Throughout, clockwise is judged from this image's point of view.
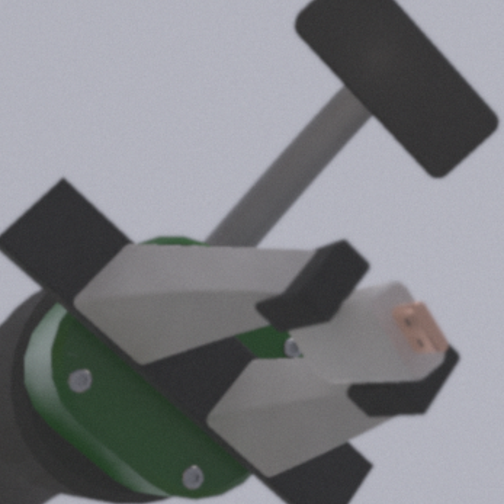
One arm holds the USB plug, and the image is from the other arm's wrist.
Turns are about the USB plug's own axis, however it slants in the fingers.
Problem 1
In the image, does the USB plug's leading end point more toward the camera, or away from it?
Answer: toward
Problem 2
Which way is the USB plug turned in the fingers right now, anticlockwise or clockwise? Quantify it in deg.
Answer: 15 degrees clockwise
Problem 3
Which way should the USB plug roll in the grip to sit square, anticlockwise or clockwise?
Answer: anticlockwise
